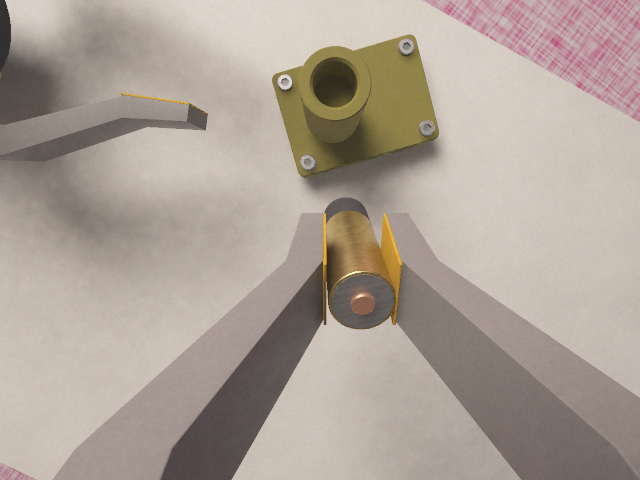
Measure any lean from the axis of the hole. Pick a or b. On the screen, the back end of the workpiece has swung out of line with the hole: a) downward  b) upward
a

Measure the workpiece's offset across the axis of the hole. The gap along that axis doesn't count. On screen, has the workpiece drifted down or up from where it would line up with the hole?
Down

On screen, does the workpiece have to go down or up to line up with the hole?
Up

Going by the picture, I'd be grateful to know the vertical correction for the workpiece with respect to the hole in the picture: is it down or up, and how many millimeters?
Up, 43.7 mm

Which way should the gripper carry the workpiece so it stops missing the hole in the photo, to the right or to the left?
It should carry it to the left.

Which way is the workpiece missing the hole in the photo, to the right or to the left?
It's missing it to the right.

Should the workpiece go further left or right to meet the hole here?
left
